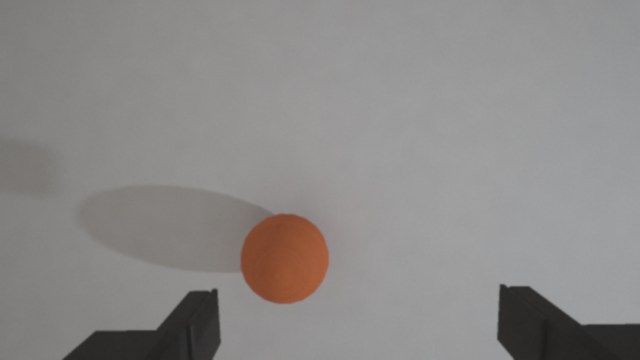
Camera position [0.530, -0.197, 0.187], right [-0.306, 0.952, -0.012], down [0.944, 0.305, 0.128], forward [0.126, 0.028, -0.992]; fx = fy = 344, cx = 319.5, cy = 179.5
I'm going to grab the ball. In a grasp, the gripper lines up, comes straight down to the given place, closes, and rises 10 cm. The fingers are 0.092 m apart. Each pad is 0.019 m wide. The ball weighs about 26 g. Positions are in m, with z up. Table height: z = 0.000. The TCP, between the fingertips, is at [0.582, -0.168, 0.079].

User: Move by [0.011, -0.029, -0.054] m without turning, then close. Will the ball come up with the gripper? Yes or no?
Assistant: Yes
